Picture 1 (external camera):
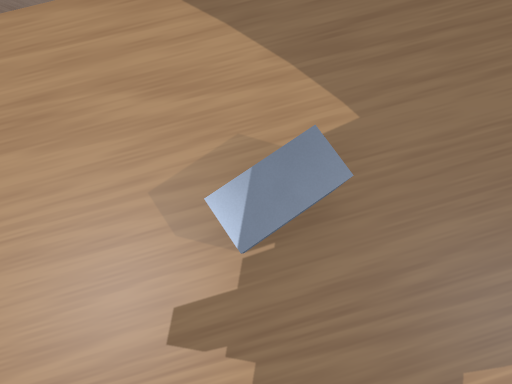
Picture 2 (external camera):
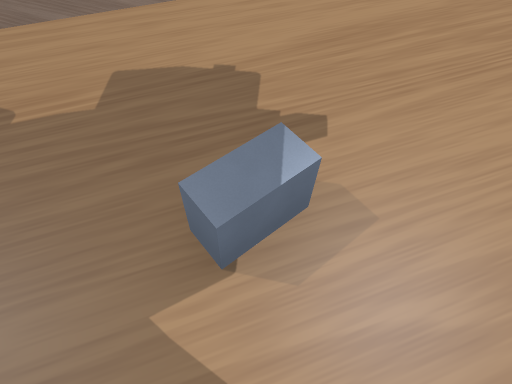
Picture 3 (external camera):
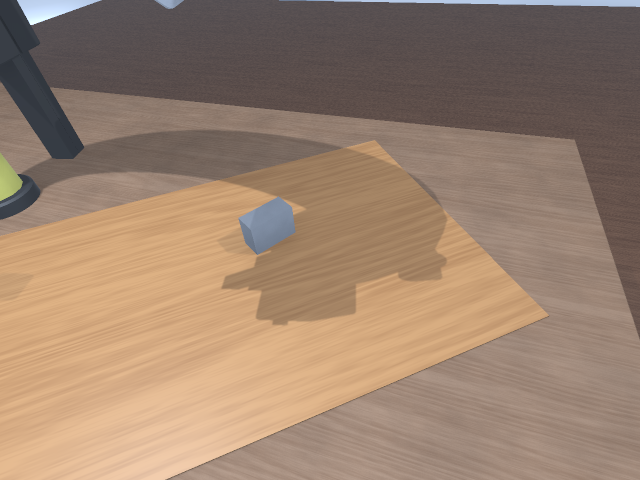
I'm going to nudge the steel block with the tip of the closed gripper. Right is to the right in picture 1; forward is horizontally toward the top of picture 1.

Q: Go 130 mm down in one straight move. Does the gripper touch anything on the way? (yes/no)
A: no
